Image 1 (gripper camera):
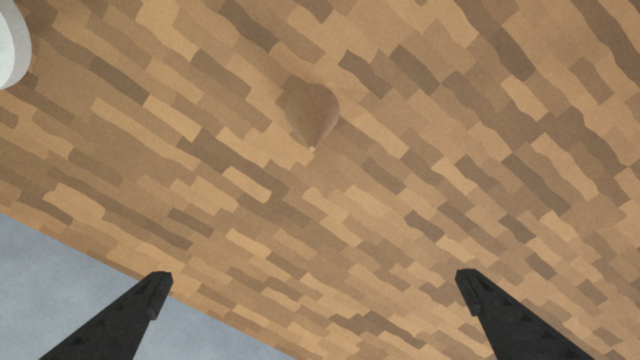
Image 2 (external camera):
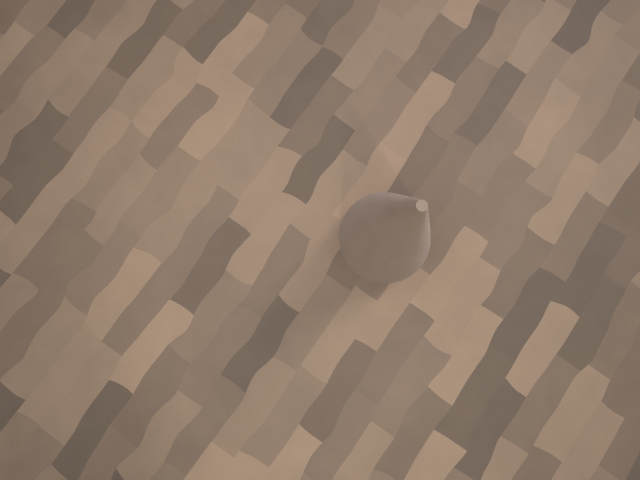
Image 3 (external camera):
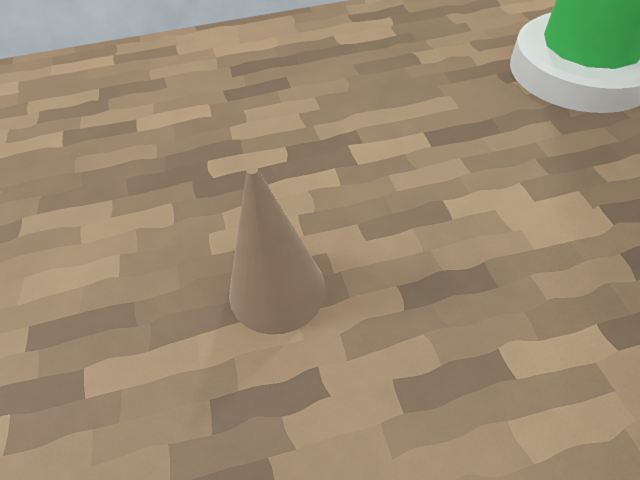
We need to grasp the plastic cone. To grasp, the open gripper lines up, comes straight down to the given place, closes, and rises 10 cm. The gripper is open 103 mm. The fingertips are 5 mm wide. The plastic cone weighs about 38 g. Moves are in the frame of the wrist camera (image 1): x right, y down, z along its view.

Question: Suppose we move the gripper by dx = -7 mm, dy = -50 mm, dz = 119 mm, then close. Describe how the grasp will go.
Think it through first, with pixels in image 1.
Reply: Open fingertips: [233, 158] and [381, 157]
Their height above the table: 53 mm
Way in: clear.
Between the pads: nothing. They close 6 mm to the side of it.
Answer: The fingers miss it, and close on air.
